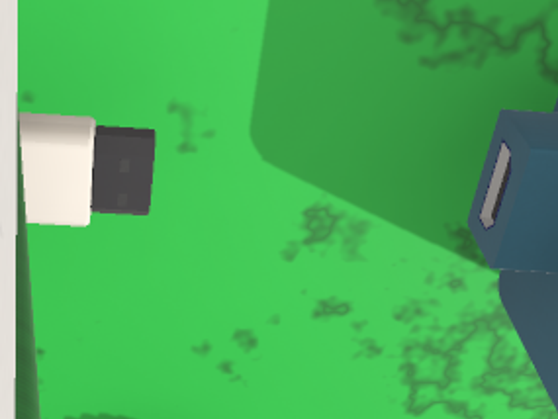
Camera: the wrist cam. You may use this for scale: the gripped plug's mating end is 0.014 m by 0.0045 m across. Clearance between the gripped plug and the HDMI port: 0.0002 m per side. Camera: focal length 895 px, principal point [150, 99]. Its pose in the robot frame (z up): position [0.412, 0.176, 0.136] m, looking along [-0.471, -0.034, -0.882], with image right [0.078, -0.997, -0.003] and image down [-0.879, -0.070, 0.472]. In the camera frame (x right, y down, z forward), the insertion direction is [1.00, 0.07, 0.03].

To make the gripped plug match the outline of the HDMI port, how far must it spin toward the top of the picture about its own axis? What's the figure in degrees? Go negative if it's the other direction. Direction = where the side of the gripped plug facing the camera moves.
1

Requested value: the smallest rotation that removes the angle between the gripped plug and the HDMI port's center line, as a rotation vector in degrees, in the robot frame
[0, 0, 0]

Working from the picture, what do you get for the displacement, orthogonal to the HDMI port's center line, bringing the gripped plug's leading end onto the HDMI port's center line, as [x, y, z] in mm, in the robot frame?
[-0.1, 0.0, -3.1]

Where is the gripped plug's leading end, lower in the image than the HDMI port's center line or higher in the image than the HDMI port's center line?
Lower

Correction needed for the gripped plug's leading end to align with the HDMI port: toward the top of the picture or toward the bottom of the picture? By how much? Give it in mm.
2 mm up

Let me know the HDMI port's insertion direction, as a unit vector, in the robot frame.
[0.00, -1.00, 0.00]

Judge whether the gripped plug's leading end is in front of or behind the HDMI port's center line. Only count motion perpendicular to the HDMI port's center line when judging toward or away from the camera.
In front

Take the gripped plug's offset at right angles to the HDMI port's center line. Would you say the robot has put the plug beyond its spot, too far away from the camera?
No

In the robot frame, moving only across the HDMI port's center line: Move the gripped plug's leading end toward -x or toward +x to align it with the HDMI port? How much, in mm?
0 mm

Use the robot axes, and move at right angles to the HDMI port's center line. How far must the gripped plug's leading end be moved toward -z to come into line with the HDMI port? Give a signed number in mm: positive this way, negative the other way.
3

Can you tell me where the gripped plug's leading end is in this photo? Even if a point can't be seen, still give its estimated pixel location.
[152, 176]

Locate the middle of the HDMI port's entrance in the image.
[496, 188]

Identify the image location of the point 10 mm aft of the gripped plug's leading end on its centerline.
[86, 172]

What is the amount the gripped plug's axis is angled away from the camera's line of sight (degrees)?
88

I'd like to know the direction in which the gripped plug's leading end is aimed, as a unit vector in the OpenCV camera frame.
[1.00, 0.07, 0.03]

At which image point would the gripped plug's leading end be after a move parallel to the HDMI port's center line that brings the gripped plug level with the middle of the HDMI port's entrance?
[503, 200]
